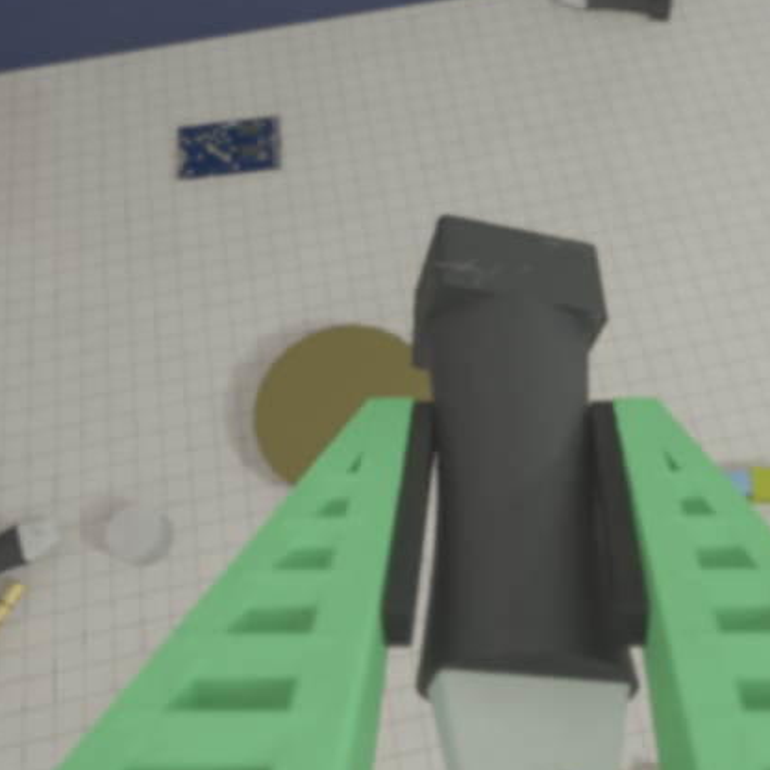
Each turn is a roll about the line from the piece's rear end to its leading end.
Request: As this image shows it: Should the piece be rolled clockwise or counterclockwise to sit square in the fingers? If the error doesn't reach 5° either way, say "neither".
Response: counterclockwise
